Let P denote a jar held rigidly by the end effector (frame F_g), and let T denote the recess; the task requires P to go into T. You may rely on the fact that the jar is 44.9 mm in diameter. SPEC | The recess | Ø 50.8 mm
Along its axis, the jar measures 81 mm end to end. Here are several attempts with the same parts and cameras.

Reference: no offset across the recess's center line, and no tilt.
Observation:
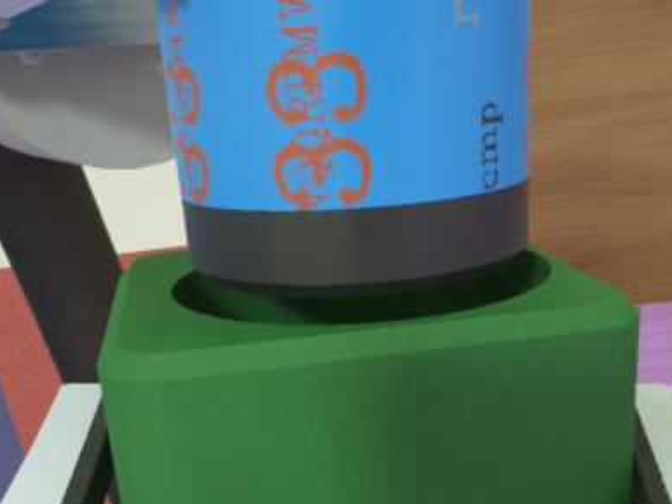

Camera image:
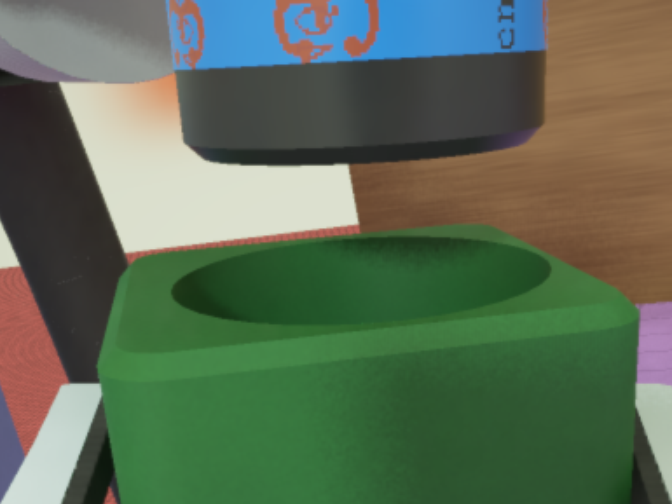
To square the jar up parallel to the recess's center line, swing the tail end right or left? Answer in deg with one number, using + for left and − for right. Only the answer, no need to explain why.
0
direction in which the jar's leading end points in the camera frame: [0.05, 0.93, 0.36]

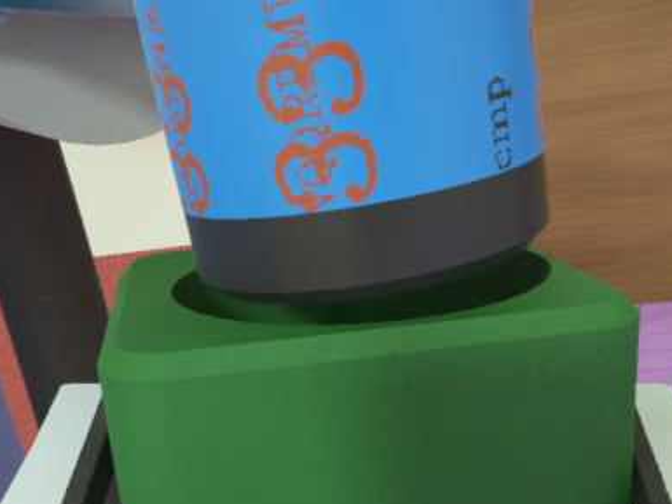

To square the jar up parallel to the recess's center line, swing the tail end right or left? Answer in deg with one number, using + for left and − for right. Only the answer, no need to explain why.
-6
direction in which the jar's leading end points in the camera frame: [0.16, 0.91, 0.38]
